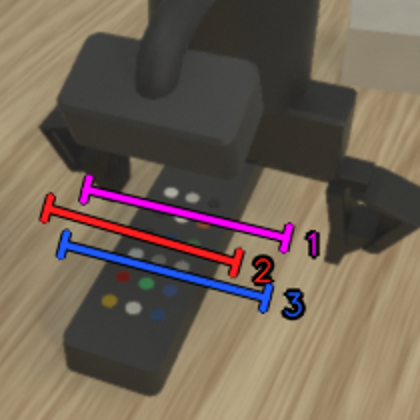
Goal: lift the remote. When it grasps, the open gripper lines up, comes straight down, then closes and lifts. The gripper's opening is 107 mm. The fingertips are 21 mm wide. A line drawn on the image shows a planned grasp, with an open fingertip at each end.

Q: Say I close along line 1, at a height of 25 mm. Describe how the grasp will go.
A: The fingers miss it, and close on air.
